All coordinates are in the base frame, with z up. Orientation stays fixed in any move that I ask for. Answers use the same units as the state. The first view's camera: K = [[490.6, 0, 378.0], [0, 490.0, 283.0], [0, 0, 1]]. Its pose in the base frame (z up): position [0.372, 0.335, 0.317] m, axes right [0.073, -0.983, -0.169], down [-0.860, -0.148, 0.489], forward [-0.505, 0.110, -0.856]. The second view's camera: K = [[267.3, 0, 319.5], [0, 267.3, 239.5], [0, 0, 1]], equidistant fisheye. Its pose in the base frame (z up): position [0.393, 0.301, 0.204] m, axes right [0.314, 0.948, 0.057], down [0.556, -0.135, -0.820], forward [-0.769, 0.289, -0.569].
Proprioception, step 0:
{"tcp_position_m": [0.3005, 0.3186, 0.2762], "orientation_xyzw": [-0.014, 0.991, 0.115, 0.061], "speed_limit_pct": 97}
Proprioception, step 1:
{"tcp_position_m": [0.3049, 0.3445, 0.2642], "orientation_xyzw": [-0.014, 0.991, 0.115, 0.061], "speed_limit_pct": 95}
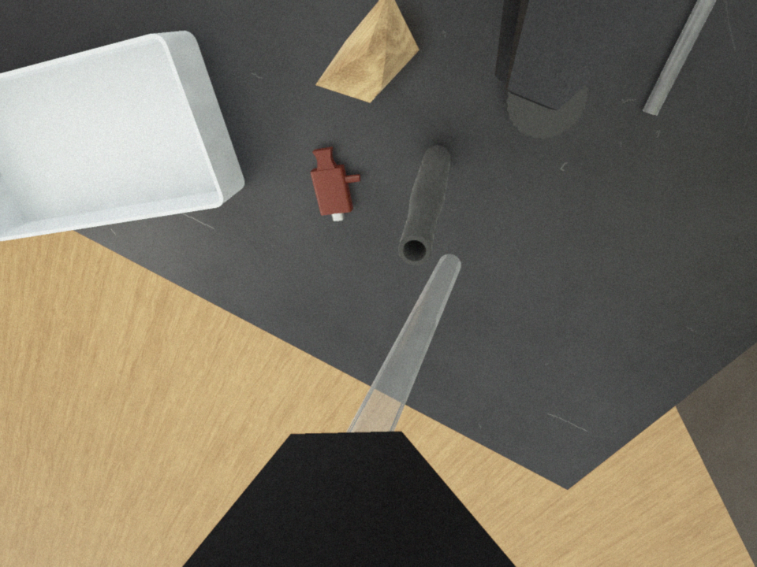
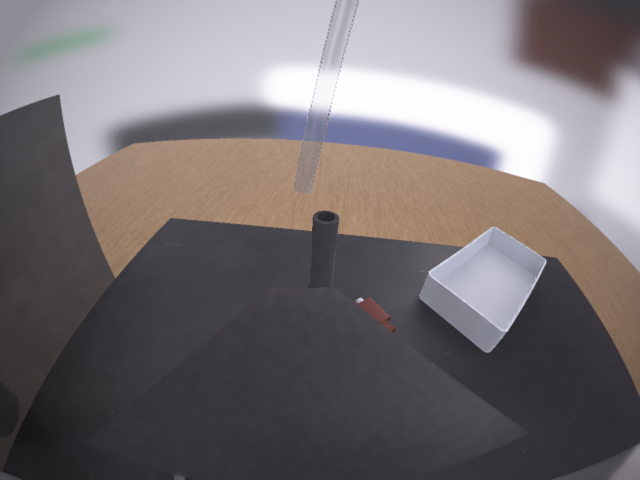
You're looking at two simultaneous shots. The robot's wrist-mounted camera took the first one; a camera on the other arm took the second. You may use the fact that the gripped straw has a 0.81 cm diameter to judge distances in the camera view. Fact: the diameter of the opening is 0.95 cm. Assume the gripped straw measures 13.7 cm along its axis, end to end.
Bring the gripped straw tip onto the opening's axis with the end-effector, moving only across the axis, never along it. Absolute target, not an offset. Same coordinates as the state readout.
[0.2989, 0.3588, 0.2642]
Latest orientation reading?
[-0.014, 0.991, 0.115, 0.061]
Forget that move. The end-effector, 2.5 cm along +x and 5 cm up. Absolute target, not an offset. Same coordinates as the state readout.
[0.3299, 0.3445, 0.3142]
